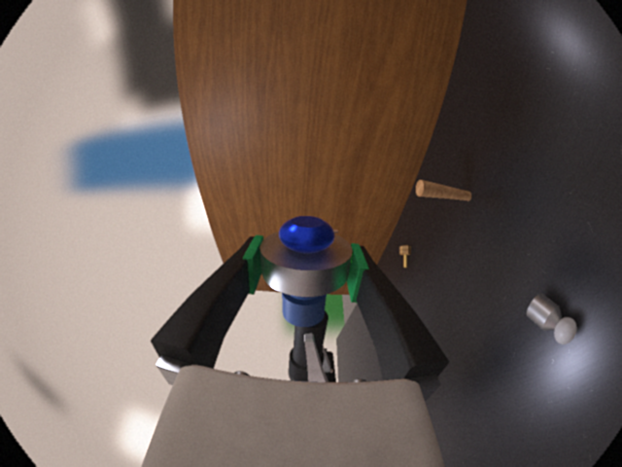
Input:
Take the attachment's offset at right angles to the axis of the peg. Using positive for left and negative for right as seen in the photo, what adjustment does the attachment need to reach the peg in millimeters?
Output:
-6.8 mm
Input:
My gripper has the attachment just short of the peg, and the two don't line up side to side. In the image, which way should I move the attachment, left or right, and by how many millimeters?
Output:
Right, 6.8 mm
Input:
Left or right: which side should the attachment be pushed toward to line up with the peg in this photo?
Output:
right
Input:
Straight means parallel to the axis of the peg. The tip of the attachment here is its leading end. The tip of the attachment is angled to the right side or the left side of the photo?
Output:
It is angled to the right side.
